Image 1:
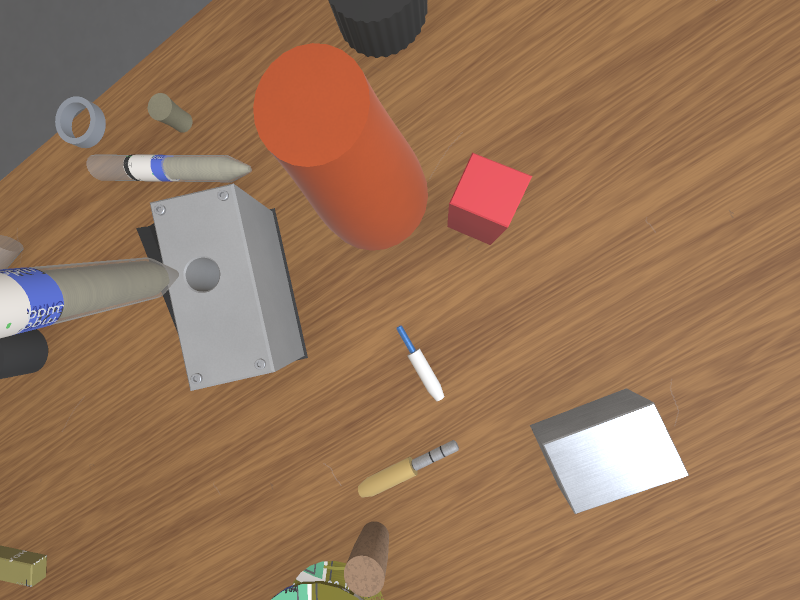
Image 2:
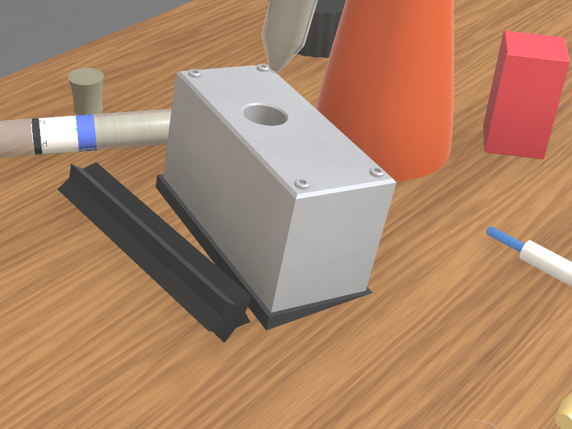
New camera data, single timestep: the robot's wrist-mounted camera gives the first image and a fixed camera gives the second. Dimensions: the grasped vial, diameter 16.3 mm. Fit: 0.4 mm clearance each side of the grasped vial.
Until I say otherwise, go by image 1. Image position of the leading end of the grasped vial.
[174, 274]
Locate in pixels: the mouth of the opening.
[201, 274]
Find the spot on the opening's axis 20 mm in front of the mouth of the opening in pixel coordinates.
[173, 270]
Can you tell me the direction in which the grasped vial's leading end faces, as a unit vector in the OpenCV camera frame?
[0.01, -0.19, 0.98]
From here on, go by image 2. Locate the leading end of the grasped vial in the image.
[274, 70]
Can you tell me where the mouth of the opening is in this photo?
[264, 114]
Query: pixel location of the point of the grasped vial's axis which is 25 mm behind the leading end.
[289, 14]
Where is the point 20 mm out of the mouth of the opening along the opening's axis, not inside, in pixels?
[273, 66]
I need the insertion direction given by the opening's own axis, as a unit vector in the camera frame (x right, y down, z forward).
[-0.17, 0.82, 0.54]
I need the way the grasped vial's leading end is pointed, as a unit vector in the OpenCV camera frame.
[-0.22, 0.69, 0.69]
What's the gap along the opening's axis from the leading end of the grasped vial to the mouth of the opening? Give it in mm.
19.5 mm
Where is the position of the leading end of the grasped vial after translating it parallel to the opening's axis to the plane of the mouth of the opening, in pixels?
[265, 115]
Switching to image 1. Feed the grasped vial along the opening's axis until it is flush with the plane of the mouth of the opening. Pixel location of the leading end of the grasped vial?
[201, 277]
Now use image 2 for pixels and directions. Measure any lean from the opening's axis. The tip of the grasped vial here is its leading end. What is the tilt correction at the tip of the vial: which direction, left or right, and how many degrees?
Right, 4°
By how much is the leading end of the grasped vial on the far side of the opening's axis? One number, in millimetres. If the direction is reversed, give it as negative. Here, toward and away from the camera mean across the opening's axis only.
-1.5
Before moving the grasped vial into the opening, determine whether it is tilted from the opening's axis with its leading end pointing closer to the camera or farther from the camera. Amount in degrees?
farther, 11°
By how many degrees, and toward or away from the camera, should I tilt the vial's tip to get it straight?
11 degrees, toward the camera.
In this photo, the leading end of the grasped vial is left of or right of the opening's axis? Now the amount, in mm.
right, 0.5 mm
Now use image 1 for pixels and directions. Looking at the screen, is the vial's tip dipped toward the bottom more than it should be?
No
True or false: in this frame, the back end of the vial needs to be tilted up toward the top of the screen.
True
